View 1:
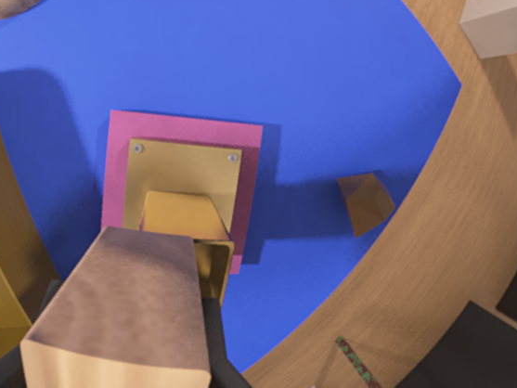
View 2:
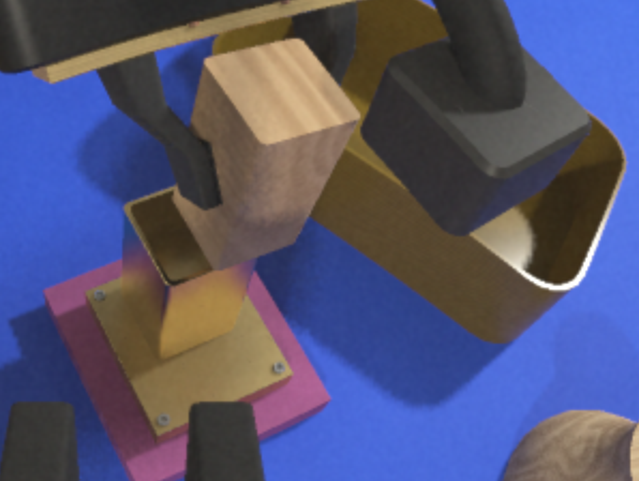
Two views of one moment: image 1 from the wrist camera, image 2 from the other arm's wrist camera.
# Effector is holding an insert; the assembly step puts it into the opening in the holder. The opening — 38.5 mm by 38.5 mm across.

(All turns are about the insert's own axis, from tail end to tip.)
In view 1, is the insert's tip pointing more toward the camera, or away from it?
Away

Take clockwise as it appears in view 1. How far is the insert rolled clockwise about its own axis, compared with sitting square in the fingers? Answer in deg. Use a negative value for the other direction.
0

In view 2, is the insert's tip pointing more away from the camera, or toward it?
Away

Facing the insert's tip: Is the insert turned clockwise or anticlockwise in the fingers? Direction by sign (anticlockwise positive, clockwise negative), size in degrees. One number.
0
